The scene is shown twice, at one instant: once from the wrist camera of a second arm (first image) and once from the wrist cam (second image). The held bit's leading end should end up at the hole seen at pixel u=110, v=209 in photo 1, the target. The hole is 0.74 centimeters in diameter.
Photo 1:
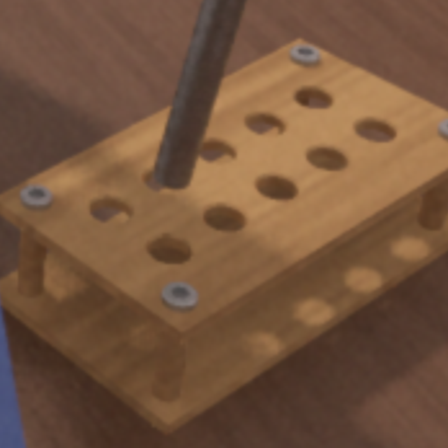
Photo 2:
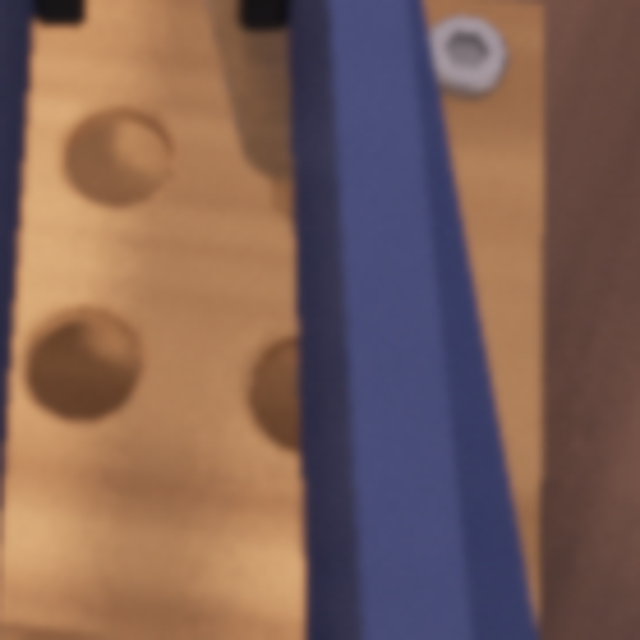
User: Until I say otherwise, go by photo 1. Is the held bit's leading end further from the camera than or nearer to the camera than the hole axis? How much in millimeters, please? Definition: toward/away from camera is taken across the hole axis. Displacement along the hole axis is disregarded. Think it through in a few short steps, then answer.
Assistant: Photo 1: bottom at (170, 181), hole at (110, 209)
Photo 2: bottom at (293, 139), hole at (307, 389)
Let g be the gap along the axis, d the offset away from photo 1's camera, and s the offset to the right in photo 1
s ≈ 9.6 mm
In photo 1 it looks 6.0 mm out along the axis: 0.78 g + 0.62 d - 0.01 s = 6.0
In photo 2 it looks 14.0 mm out along the axis: 0.38 g - 0.59 d + 0.71 s = 14.0
Solving: g = 11.6 mm, d = -4.7 mm
Answer: Nearer, 4.7 mm

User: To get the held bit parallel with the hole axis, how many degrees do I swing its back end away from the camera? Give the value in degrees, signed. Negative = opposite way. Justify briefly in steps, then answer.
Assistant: If it were straight, the held bit would be seen about 53° from end-on
It's seen about 59° from end-on
Its back end leans 59 - 53 = 6° further from the camera, so its bottom points nearer to the camera
Answer: -6

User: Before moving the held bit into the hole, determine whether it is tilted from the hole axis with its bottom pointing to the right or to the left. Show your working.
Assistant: Bottom at (170, 181)
30 mm back along its center line: (215, 29)
If it were straight, that would be at (189, 33)
The difference has a component of 25.8 px to the right
At about 6.48 px/mm, that's 25.8 / 6.48 = 4.0 mm
Its back end leans asin(4.0 / 30) = 8° that way, so its bottom points to the left
Answer: Left
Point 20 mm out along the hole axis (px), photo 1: (119, 119)
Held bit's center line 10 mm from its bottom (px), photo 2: (273, 45)
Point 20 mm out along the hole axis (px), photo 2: (322, 241)
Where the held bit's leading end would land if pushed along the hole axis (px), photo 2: (286, 226)
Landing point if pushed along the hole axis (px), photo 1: (163, 232)
